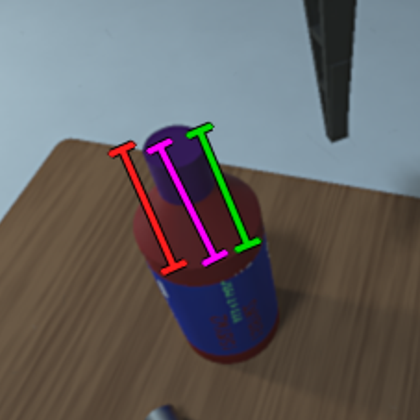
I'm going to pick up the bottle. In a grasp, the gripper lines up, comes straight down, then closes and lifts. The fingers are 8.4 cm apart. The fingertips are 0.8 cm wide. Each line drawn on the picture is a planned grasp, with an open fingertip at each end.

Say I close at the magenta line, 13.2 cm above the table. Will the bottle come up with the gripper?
Yes.
